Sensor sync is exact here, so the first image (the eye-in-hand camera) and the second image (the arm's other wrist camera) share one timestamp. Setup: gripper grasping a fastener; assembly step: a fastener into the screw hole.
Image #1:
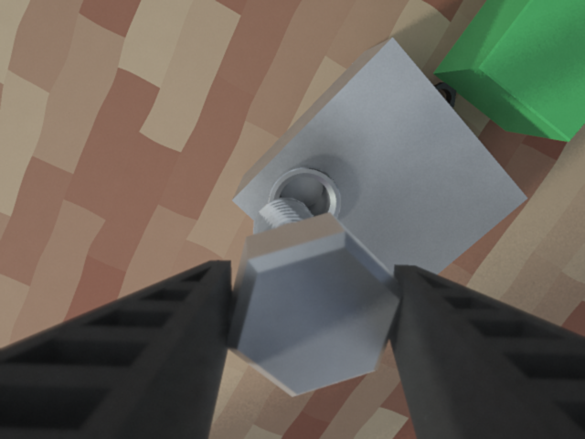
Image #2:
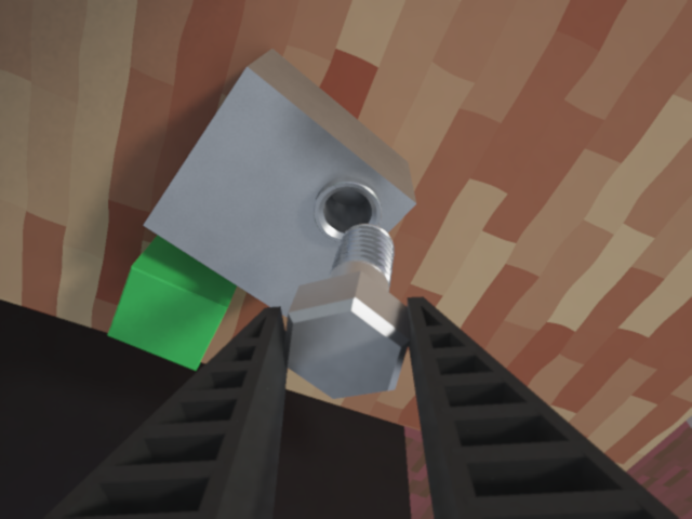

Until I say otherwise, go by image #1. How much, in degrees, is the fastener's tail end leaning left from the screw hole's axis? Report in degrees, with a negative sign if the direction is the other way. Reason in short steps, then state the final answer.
Leading end at [284, 227]
50 mm back along its center line: [312, 304]
If it were straight, that would be at [285, 305]
The difference has a component of 26.2 px right
At about 4.97 px/mm, that's 26.2 / 4.97 = 5.3 mm
Its tail end leans asin(5.3 / 50) = 6° that way, so its leading end points left
So: -6
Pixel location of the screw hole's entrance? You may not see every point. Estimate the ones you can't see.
[304, 203]
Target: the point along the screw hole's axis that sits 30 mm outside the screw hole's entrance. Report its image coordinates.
[310, 228]
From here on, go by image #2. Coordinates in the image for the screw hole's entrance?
[347, 214]
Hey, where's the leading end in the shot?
[367, 247]
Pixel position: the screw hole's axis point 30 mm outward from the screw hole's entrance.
[344, 250]
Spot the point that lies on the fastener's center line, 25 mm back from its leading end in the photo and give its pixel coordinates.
[358, 286]
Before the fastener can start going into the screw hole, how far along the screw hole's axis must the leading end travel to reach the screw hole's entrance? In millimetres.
28.5 mm
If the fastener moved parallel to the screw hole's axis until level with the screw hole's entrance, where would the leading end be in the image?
[367, 213]
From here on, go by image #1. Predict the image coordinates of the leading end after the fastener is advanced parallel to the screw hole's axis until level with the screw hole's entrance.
[283, 203]
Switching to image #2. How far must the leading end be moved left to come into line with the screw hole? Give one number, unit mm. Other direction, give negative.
8.2
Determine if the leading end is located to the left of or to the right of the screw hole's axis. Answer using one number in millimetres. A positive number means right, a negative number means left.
8.2
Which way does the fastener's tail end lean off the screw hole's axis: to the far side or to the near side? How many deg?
Far side, 1°
